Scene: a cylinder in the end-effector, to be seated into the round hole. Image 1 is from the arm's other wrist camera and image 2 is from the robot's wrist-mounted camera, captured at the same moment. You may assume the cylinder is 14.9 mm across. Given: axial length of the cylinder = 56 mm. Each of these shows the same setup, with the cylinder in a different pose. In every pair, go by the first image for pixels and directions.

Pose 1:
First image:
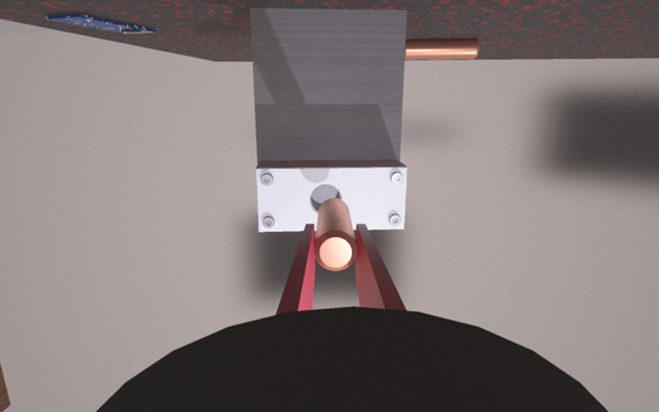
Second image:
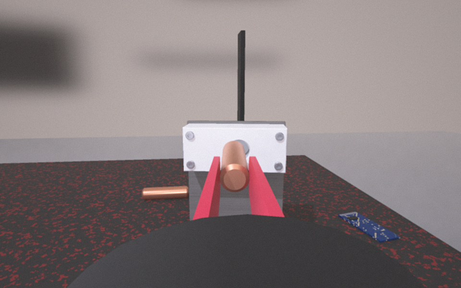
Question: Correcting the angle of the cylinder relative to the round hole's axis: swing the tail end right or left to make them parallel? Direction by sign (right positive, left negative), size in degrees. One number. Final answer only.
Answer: +3
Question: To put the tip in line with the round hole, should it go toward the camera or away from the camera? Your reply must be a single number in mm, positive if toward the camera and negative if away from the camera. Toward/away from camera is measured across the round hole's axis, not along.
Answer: +4
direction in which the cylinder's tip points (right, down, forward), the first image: [0.00, -0.23, 0.97]

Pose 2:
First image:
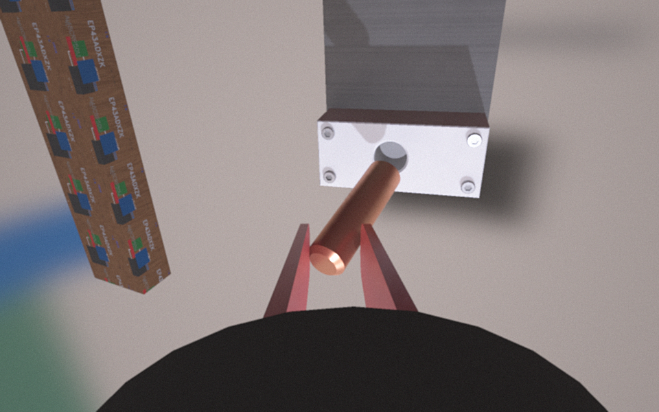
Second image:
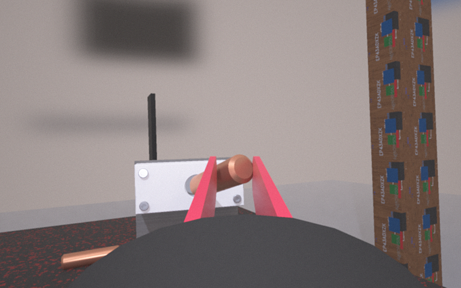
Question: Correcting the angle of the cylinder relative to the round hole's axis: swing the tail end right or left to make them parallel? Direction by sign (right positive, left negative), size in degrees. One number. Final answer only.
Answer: +11
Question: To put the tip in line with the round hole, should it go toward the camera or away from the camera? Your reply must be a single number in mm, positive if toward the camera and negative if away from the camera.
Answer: +2
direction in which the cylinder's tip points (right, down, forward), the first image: [0.48, -0.63, 0.61]
